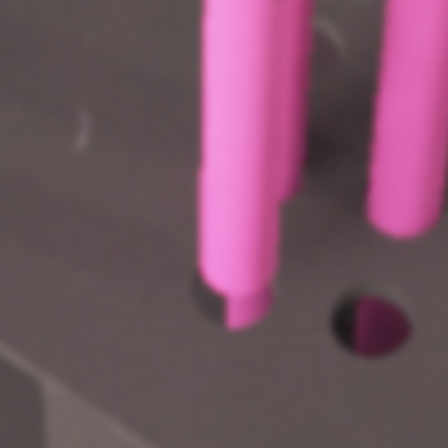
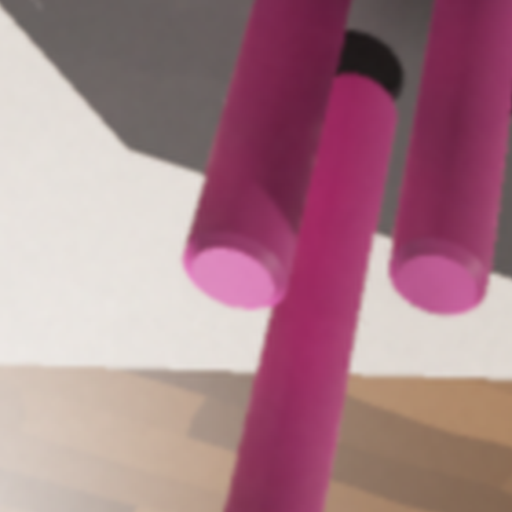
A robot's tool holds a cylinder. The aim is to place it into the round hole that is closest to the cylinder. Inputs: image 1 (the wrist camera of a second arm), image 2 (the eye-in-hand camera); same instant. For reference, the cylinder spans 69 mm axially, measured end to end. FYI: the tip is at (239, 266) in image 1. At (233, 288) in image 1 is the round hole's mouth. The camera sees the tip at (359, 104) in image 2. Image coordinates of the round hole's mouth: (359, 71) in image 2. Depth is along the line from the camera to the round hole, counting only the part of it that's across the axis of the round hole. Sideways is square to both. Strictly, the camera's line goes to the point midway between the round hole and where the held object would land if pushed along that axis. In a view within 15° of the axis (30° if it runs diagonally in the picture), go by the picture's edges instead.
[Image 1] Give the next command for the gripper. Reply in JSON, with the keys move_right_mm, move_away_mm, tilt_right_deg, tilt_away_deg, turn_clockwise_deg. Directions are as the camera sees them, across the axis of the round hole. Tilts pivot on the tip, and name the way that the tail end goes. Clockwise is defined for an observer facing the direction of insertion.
{"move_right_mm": -0.5, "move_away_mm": 0.2, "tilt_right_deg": 0, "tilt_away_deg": 0, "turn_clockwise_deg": 0}
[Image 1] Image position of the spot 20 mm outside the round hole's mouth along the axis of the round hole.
(236, 166)
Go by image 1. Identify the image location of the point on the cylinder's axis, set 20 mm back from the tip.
(243, 142)
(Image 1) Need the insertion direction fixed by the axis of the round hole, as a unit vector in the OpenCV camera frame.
[0.00, 0.31, 0.95]
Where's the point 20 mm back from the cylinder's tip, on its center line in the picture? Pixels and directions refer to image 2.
(322, 278)
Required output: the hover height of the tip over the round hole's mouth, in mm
4.1 mm
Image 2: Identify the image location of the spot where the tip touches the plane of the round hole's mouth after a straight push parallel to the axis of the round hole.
(365, 71)
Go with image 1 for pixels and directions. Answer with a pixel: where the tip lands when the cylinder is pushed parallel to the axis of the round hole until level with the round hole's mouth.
(238, 290)
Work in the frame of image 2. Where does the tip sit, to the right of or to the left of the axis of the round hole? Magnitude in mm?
Right, 0.5 mm
